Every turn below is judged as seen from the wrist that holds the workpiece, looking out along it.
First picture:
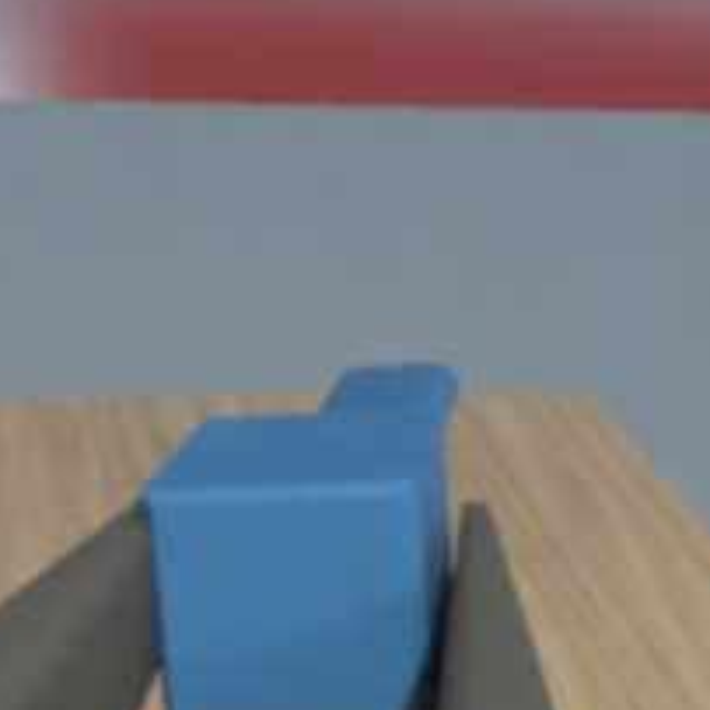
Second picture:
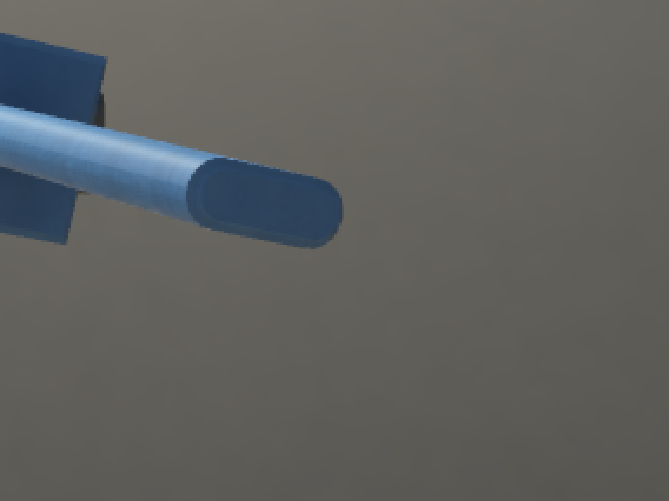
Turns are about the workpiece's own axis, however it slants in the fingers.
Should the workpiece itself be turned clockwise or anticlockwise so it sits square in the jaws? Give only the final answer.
clockwise
